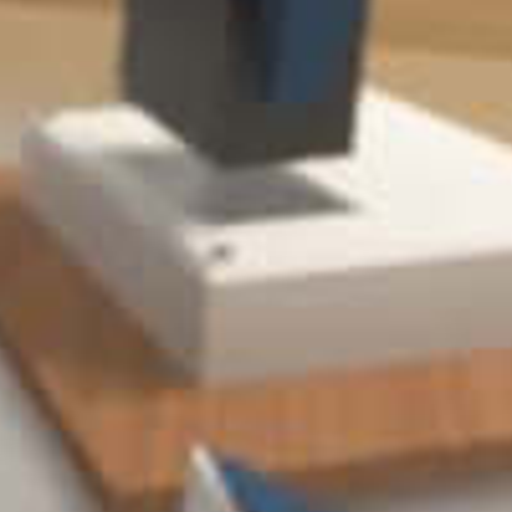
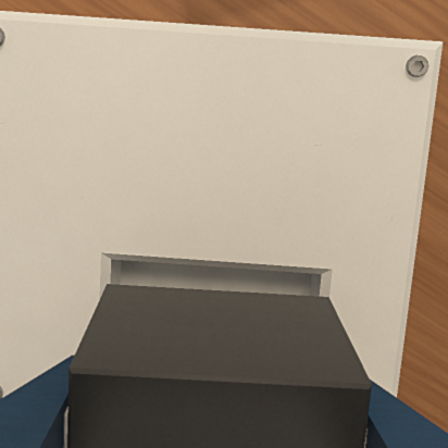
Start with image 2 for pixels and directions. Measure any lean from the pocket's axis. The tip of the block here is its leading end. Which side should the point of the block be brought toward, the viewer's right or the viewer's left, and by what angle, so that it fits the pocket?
The viewer's right, 2°
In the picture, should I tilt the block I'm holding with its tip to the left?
No
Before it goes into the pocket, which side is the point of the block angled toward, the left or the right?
It's angled toward the left.
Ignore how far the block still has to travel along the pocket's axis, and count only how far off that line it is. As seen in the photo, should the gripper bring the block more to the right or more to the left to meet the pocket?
It should bring it more to the left.
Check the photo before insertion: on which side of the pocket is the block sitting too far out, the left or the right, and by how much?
The right, 0.8 mm
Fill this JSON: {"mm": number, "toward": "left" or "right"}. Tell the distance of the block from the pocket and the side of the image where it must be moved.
{"mm": 0.8, "toward": "left"}
